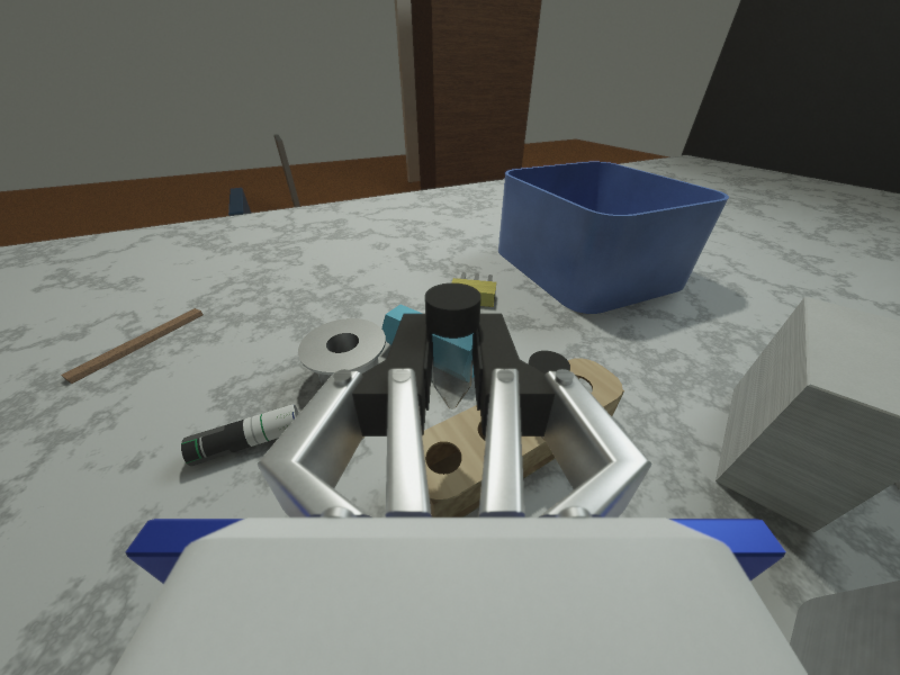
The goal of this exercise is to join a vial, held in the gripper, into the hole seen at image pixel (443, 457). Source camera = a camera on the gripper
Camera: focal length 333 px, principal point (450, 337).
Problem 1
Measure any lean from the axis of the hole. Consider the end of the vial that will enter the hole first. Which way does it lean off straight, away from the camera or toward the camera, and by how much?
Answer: Toward the camera, 3°

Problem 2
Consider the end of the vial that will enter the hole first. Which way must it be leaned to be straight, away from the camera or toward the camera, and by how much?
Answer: Away from the camera, 3°

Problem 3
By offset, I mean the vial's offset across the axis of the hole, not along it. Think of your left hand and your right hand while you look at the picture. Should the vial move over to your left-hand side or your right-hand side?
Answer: It should move over to the left-hand side.

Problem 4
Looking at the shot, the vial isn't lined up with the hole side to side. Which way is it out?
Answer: Right

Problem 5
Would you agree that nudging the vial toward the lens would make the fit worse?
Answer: No

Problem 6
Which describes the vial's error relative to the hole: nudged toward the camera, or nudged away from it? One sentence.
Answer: It's nudged away from the camera.

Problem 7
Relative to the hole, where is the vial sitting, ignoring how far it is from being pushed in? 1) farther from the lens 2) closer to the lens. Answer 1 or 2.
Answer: 1
